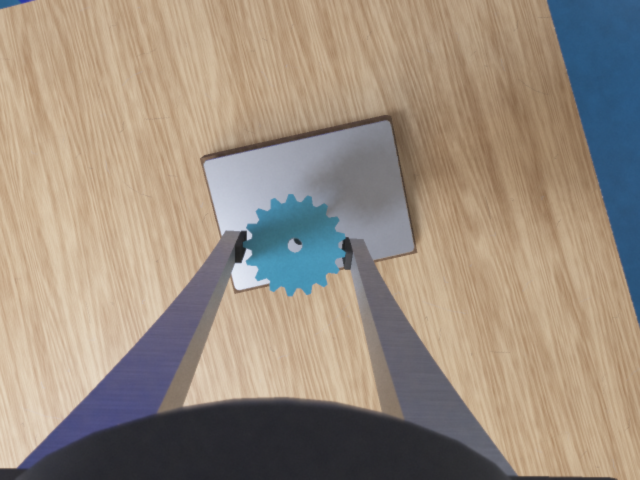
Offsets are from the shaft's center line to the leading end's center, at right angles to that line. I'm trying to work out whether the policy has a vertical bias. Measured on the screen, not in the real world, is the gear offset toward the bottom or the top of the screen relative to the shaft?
Bottom
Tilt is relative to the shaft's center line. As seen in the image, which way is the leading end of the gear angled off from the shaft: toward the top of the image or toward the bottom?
bottom
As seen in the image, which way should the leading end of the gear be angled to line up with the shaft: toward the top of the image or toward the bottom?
top
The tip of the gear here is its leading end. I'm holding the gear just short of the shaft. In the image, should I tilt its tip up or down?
Up
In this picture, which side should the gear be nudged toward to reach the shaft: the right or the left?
It should be nudged toward the right.
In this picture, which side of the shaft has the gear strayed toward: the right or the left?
It has strayed toward the left.
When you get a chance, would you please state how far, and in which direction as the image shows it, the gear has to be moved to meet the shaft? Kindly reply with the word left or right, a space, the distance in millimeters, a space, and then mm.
right 2 mm
